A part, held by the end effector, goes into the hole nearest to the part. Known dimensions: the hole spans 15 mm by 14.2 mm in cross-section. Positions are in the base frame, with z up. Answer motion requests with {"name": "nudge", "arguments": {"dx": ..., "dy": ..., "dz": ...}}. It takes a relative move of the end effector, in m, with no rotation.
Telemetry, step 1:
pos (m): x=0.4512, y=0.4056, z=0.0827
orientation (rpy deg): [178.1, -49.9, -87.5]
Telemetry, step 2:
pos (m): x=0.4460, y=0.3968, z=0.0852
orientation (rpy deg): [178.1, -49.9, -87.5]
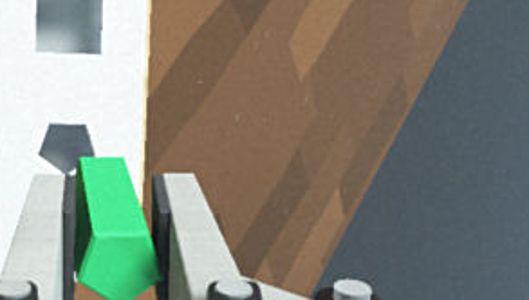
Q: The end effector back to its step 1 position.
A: {"name": "nudge", "arguments": {"dx": 0.0052, "dy": 0.0088, "dz": -0.0025}}
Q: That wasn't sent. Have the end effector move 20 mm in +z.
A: {"name": "nudge", "arguments": {"dx": 0.0000, "dy": 0.0000, "dz": 0.0200}}
